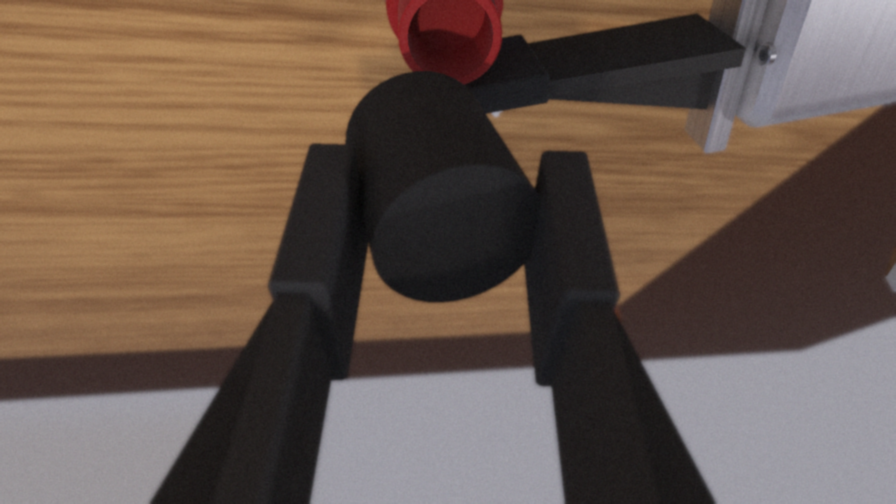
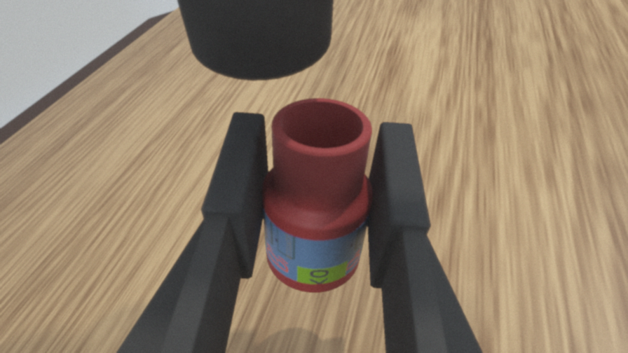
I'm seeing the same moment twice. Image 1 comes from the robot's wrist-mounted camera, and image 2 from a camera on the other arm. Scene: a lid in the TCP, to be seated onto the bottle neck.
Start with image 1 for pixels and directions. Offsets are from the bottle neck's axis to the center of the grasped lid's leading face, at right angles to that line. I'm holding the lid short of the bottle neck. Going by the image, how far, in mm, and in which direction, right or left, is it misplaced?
8.2 mm, left
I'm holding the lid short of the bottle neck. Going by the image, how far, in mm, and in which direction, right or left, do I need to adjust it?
8.2 mm, right
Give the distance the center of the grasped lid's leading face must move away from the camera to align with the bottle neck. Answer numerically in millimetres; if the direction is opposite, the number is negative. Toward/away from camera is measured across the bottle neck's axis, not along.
-12.9
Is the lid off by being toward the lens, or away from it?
Away from the lens, 12.9 mm.
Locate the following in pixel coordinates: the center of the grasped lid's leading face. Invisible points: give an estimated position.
(416, 138)
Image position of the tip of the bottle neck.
(450, 38)
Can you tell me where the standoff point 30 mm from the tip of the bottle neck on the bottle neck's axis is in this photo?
(464, 119)
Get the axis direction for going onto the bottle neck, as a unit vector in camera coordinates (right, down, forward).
[-0.06, -0.68, 0.73]
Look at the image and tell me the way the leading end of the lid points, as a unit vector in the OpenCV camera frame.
[-0.26, -0.66, 0.71]
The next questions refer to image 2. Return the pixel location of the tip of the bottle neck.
(322, 122)
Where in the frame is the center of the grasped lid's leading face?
(261, 36)
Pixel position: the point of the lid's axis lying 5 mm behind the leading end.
(258, 11)
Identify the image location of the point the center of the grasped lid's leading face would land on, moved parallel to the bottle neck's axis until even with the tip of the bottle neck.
(264, 96)
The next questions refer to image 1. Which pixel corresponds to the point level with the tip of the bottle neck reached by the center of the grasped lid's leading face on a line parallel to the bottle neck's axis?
(415, 105)
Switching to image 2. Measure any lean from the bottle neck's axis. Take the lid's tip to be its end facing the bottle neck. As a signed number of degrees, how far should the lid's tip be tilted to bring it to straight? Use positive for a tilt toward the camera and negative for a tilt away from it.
+11°
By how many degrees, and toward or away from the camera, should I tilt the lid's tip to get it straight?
11 degrees, toward the camera.
